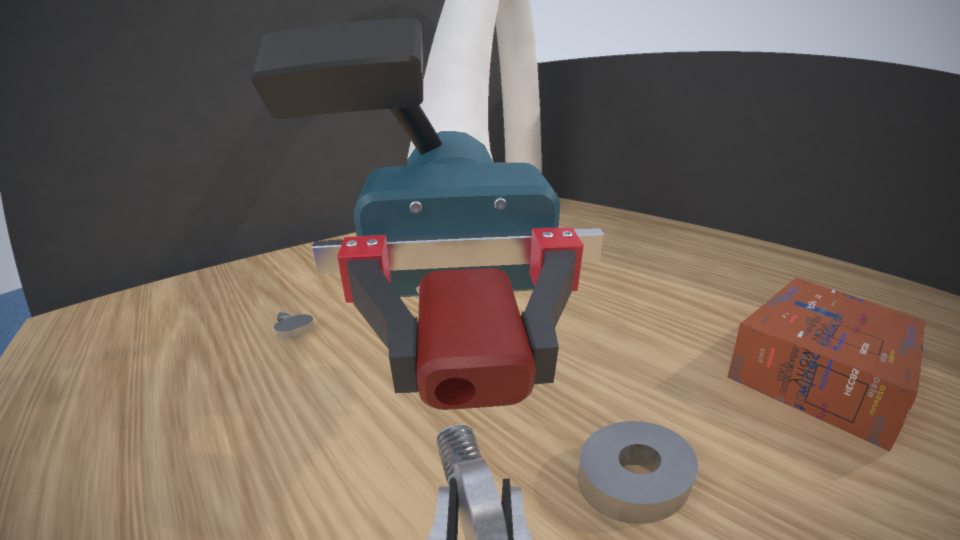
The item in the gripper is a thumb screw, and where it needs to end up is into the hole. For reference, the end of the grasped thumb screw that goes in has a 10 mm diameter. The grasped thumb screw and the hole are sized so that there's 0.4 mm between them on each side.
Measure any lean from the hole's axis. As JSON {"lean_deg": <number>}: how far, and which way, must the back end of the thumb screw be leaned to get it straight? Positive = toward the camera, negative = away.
{"lean_deg": 3}
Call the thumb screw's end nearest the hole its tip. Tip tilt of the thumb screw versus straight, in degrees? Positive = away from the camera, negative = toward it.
-3°
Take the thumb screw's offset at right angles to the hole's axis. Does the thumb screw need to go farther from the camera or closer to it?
Closer to the camera, by 4 mm.
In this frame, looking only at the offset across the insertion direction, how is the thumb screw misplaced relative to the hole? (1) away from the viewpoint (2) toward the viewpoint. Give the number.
1
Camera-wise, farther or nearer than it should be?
Farther
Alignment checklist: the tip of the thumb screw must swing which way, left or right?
right
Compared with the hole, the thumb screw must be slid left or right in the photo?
Right
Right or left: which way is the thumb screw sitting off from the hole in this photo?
left
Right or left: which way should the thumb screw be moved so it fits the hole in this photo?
right
